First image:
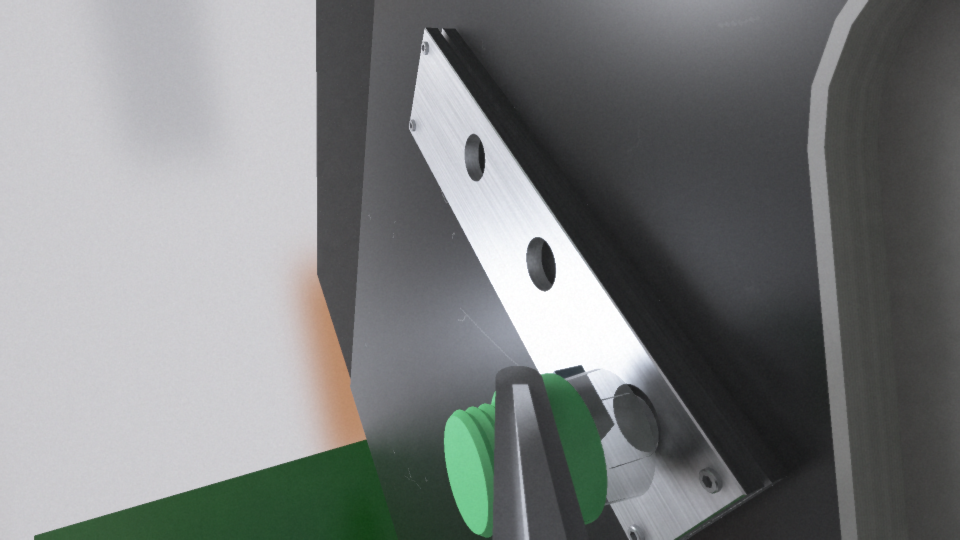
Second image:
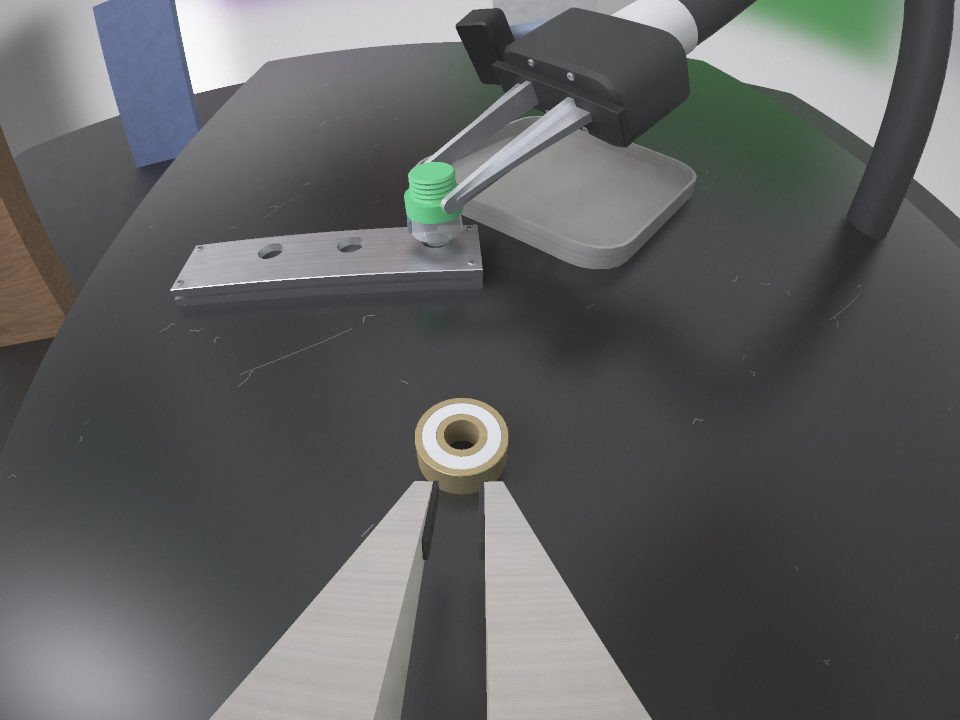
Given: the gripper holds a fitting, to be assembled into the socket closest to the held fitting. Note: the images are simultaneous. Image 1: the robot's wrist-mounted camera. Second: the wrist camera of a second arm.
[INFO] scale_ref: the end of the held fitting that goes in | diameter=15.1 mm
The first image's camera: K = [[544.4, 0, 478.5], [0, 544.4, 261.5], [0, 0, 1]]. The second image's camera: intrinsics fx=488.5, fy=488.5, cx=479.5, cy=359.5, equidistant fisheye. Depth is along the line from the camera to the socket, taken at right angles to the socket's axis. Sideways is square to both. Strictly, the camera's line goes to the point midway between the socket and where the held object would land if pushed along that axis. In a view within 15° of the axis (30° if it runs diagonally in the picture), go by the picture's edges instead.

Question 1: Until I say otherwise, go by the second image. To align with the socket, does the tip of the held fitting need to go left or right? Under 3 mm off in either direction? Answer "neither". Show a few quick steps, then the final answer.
Tip at [438, 239], socket at [435, 240]
Gap along the axis ≈ 0.5 mm
Pushed straight in, it lands at [438, 240]
Its miss has a component of 2.8 px right
Scale that way ≈ 1.71 px/mm
Offset = 2.8 / 1.71 = 1.6 mm
Answer: neither
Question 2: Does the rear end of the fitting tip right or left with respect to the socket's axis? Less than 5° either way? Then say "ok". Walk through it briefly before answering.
Tip at [438, 239]
30 mm back along its center line: [433, 194]
If it were straight, that would be at [436, 194]
The difference has a component of 2.8 px left
At about 1.82 px/mm, that's 2.8 / 1.82 = 1.5 mm
Its rear end leans asin(1.5 / 30) = 3° that way, so its tip points right
Answer: ok
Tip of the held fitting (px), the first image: [637, 424]
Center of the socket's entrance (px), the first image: [635, 417]
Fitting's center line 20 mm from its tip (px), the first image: [566, 444]
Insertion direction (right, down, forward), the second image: [-0.02, 0.67, 0.74]
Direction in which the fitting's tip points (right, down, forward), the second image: [0.03, 0.67, 0.74]
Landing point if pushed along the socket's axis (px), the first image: [639, 423]
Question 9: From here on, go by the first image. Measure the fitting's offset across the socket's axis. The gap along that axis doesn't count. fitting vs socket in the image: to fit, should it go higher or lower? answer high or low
high
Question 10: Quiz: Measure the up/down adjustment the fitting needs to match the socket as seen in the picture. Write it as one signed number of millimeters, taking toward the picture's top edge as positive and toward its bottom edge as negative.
+1.6 mm
